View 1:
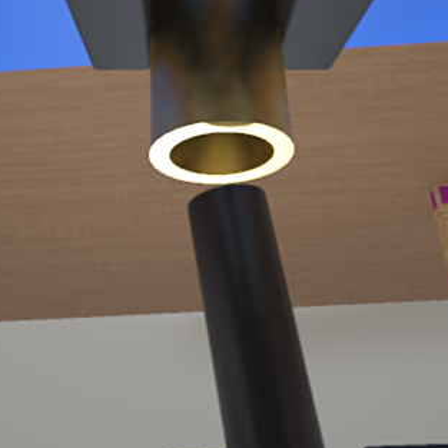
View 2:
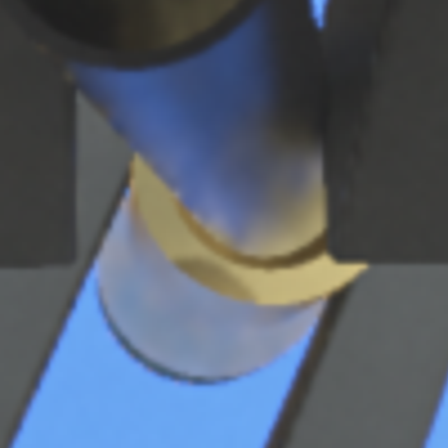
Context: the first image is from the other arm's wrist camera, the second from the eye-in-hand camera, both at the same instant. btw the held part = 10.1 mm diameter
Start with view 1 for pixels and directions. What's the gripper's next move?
Swing the held part's tail end 7 deg left and 3 deg to the far side, pivoting on its leading end. Shift the held part 2.1 mm to the far side. Then guide it straight in.
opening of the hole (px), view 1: (221,155)
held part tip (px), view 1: (226,202)
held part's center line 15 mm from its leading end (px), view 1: (250,321)
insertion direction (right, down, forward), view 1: [-0.02, -0.88, 0.47]
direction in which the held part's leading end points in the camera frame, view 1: [-0.14, -0.84, 0.52]
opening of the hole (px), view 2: (270,167)
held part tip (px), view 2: (265,179)
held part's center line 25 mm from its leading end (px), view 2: (239,126)
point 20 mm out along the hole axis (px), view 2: (299,120)
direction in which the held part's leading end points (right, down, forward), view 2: [0.14, -0.02, 0.99]
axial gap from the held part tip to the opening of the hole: 7.6 mm
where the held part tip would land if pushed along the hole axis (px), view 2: (256,194)
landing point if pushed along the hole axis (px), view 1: (223,148)
